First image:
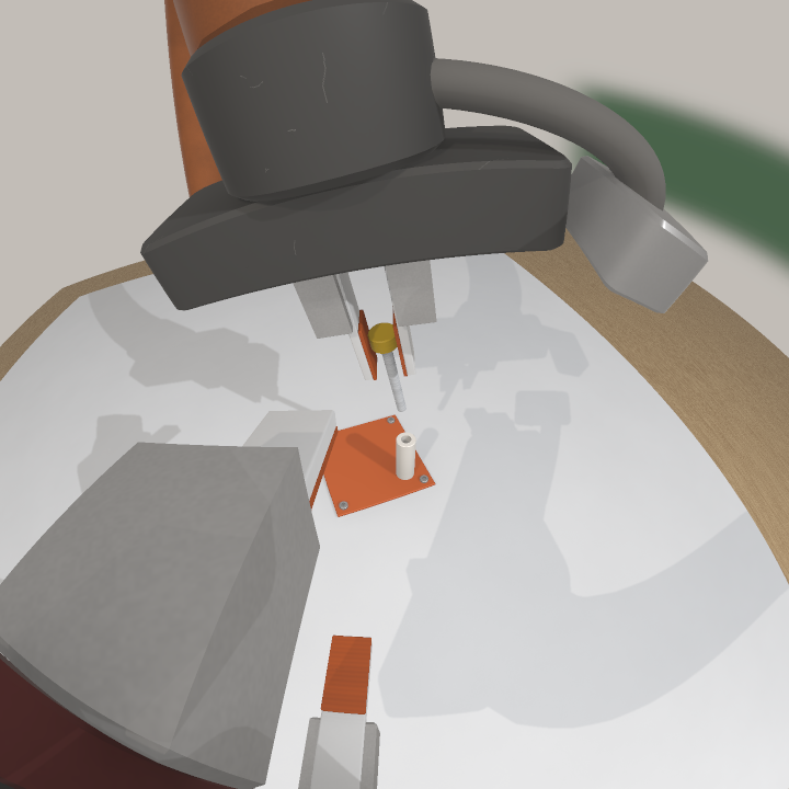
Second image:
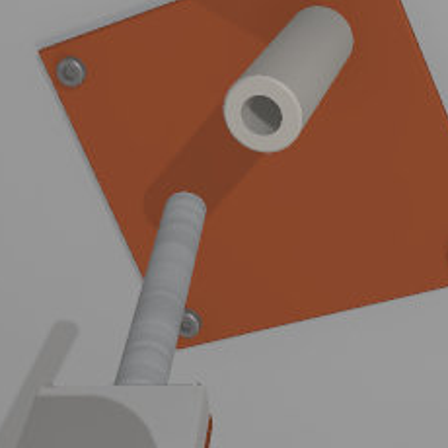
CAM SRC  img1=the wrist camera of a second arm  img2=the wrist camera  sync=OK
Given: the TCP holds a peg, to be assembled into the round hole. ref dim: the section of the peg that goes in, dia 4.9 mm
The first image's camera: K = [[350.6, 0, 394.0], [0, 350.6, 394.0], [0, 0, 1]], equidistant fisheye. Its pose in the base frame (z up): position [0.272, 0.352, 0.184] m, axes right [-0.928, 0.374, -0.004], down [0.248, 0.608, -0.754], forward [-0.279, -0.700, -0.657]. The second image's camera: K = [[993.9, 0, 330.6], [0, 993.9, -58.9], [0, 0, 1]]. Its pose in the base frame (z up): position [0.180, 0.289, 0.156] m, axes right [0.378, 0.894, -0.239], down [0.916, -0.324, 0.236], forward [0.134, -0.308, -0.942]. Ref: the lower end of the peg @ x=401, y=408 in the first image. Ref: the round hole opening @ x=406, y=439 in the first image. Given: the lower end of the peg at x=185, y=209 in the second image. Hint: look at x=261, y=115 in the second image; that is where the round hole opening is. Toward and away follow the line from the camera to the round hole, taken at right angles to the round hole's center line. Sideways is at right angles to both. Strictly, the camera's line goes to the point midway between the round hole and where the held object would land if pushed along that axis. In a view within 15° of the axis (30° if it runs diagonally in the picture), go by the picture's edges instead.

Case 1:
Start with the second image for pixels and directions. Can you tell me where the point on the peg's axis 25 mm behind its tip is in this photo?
x=143, y=375
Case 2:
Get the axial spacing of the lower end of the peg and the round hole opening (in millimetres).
22 mm
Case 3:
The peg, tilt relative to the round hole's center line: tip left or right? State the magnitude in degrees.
Left, 15°
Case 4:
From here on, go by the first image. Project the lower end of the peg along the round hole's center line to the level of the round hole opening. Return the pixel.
x=401, y=436
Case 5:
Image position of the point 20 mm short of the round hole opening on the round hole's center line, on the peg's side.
x=406, y=414
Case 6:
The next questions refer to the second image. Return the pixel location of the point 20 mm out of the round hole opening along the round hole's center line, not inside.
x=210, y=182
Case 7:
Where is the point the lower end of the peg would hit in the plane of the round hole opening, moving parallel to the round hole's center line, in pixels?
x=245, y=131
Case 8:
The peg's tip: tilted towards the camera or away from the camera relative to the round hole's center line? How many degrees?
0°
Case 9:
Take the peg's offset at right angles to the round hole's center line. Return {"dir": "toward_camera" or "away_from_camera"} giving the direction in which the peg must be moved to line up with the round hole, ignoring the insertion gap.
{"dir": "toward_camera"}
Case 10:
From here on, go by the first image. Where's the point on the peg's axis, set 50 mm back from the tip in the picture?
x=384, y=341
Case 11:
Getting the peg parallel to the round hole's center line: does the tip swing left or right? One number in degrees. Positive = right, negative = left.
-9
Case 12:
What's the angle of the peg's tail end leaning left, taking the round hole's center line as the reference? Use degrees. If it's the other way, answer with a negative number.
9
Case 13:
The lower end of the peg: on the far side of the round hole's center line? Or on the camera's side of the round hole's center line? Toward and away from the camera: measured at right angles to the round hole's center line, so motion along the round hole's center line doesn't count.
Far side
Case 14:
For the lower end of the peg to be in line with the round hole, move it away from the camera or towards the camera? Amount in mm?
Towards, 2 mm
